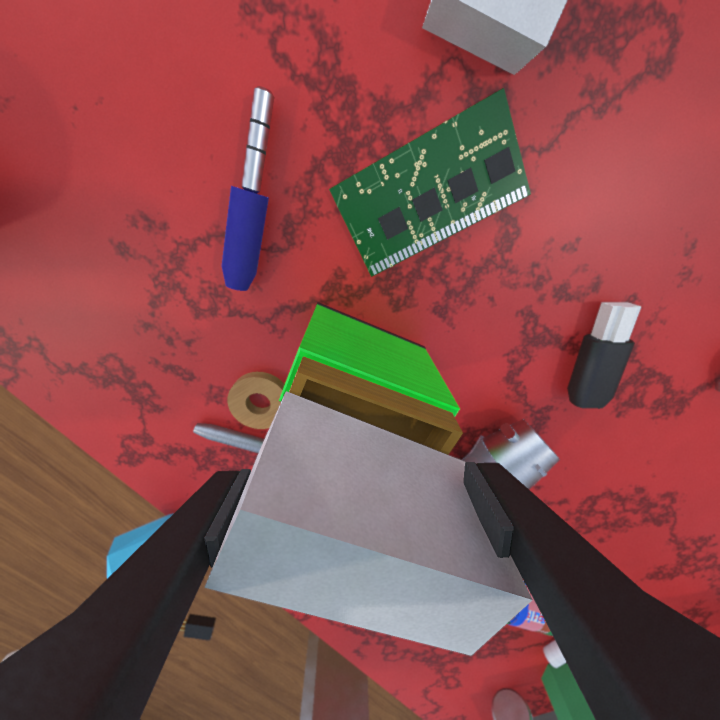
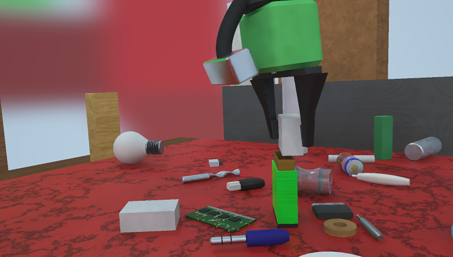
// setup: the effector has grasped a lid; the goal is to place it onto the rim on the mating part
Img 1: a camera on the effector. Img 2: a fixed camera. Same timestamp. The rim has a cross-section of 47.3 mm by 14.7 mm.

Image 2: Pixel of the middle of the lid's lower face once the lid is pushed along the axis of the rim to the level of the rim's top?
x=290, y=154
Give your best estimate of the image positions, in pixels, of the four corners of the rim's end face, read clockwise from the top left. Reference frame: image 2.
x=273, y=150, x=287, y=150, x=294, y=159, x=278, y=160
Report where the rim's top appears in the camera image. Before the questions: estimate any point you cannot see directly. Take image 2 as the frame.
x=283, y=154
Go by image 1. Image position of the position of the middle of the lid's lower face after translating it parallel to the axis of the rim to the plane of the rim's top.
x=365, y=445
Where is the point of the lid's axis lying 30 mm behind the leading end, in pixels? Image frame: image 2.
x=289, y=120
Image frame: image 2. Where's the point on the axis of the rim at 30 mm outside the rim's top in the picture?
x=282, y=124
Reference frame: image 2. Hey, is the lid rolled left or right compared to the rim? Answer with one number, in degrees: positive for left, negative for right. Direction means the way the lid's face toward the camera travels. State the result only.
2
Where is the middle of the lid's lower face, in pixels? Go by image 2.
x=290, y=150
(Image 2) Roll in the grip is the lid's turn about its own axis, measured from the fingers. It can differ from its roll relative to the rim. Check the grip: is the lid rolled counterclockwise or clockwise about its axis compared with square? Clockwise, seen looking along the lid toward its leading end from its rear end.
clockwise
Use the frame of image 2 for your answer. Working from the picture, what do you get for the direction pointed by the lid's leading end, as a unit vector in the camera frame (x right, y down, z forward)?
[0.04, 0.99, 0.11]
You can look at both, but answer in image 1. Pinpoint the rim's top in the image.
x=372, y=426
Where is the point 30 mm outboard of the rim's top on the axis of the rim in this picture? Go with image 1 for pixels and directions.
x=382, y=524
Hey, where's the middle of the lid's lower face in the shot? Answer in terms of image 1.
x=365, y=455
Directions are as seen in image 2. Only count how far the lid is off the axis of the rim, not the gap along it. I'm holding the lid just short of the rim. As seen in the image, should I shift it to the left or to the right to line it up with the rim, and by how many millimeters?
To the left, 6.6 mm
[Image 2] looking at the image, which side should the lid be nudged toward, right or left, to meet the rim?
left
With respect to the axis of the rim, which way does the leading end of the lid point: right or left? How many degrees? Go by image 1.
0°
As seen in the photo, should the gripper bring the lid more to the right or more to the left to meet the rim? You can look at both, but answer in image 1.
It should bring it more to the right.
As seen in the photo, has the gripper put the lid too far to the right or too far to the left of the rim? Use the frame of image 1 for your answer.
It has put it too far to the left.
